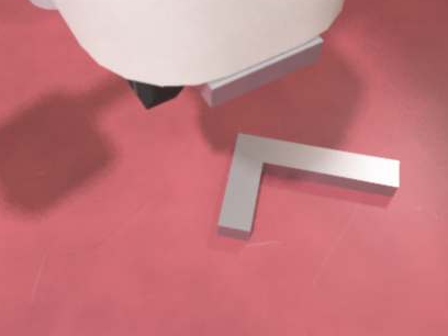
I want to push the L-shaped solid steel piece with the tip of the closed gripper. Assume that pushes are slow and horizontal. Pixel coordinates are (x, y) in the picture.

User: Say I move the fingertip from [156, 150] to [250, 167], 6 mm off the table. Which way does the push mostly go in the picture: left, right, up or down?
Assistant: right

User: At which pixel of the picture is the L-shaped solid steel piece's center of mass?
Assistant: [291, 174]

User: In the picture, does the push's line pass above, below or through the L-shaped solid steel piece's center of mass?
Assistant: Through it

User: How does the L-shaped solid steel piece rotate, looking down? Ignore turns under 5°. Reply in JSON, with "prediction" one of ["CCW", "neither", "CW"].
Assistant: {"prediction": "neither"}
